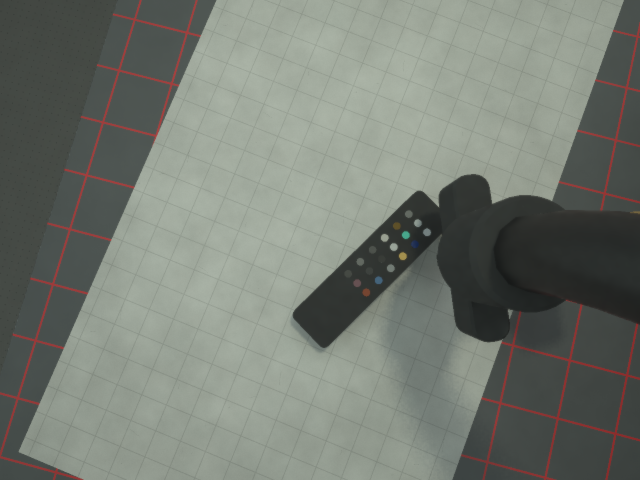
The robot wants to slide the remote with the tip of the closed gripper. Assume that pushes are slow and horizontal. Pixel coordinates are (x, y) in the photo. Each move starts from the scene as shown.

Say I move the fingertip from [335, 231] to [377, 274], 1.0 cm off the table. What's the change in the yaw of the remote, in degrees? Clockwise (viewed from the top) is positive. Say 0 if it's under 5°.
0

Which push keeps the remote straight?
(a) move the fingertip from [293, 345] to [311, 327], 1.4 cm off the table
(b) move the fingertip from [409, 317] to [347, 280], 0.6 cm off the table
(a)

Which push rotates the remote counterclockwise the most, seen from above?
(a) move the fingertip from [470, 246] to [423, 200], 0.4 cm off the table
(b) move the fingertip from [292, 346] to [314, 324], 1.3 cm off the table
(a)

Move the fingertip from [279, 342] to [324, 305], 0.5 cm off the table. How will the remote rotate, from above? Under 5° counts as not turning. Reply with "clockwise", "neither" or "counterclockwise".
neither

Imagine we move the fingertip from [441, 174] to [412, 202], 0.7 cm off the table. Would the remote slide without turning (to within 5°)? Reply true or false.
true

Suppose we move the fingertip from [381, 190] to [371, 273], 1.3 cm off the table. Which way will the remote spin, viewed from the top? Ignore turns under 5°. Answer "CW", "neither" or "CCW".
CW

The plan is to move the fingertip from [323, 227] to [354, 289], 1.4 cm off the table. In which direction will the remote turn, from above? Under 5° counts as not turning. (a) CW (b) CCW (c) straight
b

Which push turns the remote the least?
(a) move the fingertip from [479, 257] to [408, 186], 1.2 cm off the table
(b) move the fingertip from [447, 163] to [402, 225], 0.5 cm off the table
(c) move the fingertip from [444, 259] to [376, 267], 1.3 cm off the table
(b)

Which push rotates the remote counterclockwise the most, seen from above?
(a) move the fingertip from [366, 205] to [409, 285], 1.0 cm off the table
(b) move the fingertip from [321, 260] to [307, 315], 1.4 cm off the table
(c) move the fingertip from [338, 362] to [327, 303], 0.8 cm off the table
(b)
